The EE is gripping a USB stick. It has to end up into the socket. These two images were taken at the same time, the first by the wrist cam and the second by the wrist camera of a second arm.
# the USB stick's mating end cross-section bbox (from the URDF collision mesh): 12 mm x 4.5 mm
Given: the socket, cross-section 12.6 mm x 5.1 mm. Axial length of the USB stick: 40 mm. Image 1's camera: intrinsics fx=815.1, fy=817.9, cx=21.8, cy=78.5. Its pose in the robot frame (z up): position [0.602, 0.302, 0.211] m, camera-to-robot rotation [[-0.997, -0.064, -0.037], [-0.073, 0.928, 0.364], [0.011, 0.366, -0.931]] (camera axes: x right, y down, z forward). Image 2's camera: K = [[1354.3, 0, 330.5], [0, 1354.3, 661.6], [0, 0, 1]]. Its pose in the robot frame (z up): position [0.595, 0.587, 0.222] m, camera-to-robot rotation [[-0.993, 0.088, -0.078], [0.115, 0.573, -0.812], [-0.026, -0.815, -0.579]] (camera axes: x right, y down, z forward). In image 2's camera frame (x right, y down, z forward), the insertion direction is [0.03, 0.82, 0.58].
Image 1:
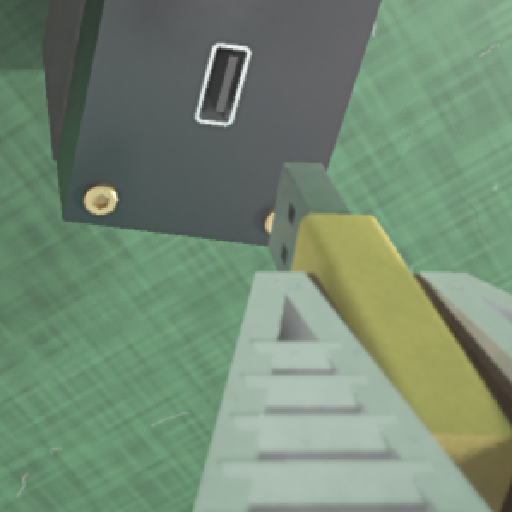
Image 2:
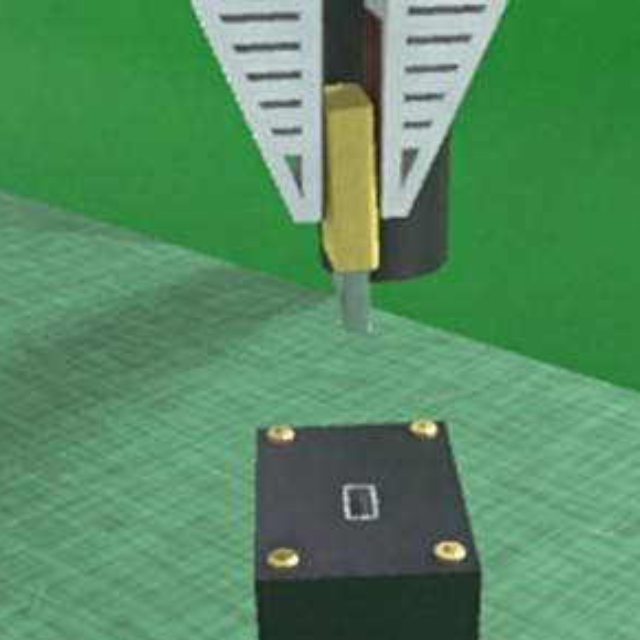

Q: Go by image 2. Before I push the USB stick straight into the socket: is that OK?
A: Not yet. Tilt the USB stick's tail end 2.8° to the far side, pivoting on its leading end. Turn it 7.2° clockwise, as seen from its tail end. Shift the USB stick 1 mm right. Then guide it straight in.
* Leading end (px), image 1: (293, 206)
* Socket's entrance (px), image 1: (222, 85)
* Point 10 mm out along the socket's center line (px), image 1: (238, 110)
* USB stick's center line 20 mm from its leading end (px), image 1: (353, 323)
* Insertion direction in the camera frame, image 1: [-0.01, -0.37, 0.93]
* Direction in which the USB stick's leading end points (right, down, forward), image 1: [0.02, -0.41, 0.91]
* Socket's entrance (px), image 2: (360, 501)
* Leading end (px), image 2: (353, 320)
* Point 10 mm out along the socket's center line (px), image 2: (359, 456)
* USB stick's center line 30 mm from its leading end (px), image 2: (345, 155)
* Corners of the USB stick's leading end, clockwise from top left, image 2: (335, 309), (359, 306), (371, 332), (346, 335)
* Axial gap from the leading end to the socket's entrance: 38 mm
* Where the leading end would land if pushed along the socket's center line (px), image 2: (356, 502)
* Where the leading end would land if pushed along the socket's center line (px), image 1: (217, 84)
